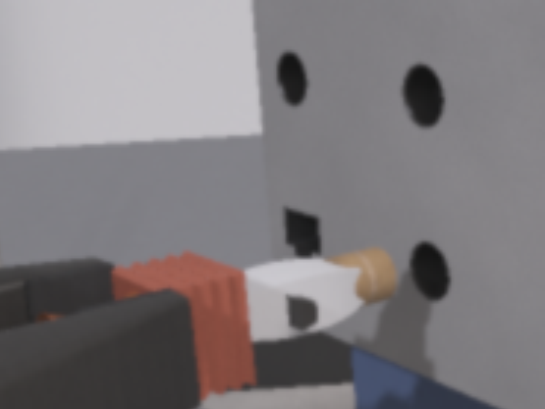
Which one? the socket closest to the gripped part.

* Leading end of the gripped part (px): [381, 273]
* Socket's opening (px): [429, 271]
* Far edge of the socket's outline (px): [413, 275]
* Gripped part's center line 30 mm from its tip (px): [231, 312]
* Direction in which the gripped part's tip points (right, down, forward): [0.81, -0.20, 0.55]
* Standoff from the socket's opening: 9.7 mm
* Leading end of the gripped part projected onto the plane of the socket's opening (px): [423, 261]
